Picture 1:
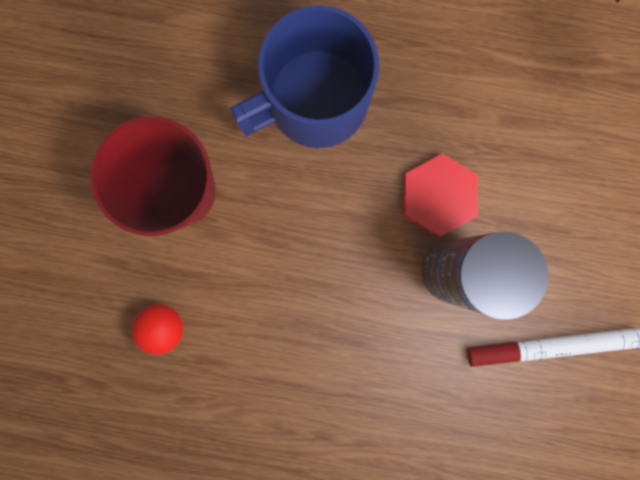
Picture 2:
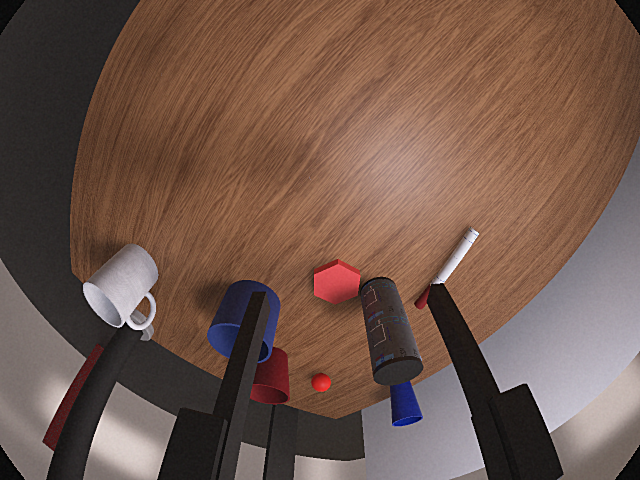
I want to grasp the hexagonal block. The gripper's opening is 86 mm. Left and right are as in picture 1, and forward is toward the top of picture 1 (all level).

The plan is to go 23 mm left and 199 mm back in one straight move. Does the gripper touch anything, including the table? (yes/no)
no
